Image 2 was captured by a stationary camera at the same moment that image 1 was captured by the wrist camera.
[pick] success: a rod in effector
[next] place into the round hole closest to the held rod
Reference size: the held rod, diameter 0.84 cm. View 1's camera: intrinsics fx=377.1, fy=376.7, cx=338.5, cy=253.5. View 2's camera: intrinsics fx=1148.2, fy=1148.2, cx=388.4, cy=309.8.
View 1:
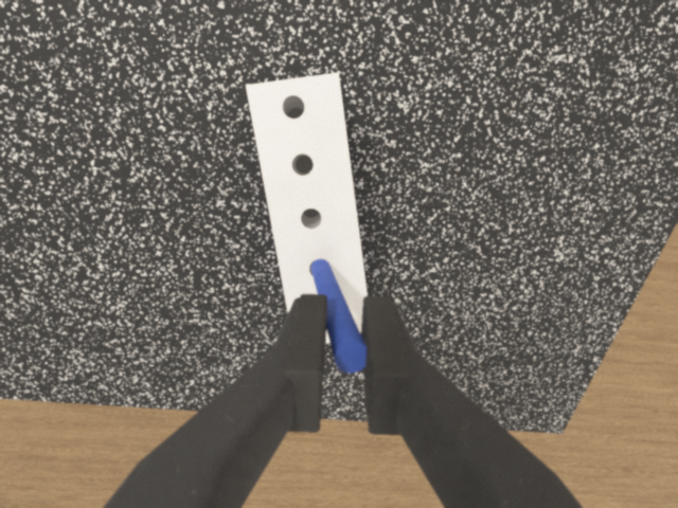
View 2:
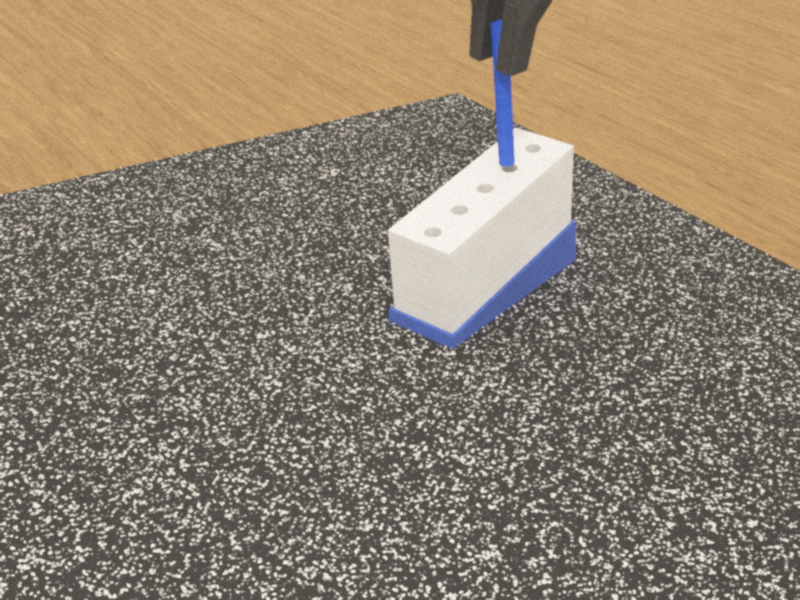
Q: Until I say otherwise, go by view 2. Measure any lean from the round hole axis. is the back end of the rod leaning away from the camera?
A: yes

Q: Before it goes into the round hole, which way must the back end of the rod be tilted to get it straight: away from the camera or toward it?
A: The back end must be tilted 4° toward the camera.

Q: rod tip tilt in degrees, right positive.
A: 2

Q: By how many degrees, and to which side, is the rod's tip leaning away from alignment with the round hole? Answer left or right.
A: 2 degrees, right

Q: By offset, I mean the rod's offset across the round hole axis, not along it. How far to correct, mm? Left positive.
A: -1.4 mm

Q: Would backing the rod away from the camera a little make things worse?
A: No
